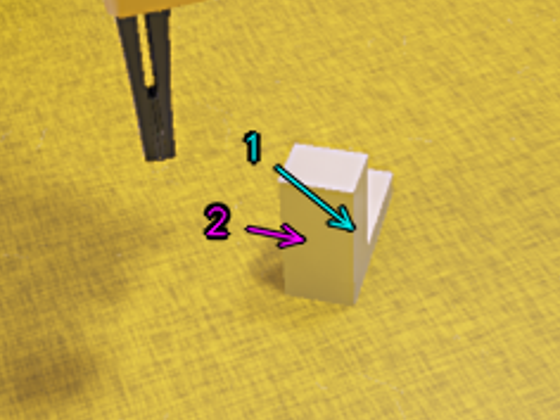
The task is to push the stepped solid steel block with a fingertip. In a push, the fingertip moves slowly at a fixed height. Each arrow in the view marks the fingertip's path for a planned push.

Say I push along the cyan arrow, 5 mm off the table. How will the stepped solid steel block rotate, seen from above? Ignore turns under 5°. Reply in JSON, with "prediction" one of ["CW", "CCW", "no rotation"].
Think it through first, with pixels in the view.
The push goes from [277, 168] to [350, 227].
In the view, it goes mostly right.
The center of mass is at [332, 222]. Projected to the push's height, it's at [333, 256].
The push's line passes above the center of mass.
Pushing right, above the center of mass, turns it clockwise.
Answer: {"prediction": "CW"}
